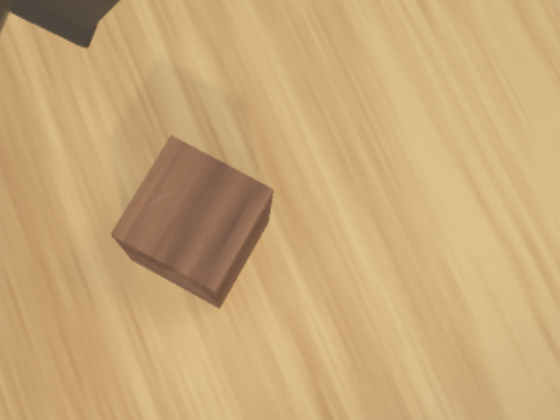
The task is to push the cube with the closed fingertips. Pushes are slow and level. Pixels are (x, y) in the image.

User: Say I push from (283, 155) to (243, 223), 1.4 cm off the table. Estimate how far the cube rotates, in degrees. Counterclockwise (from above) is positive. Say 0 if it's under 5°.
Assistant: -30
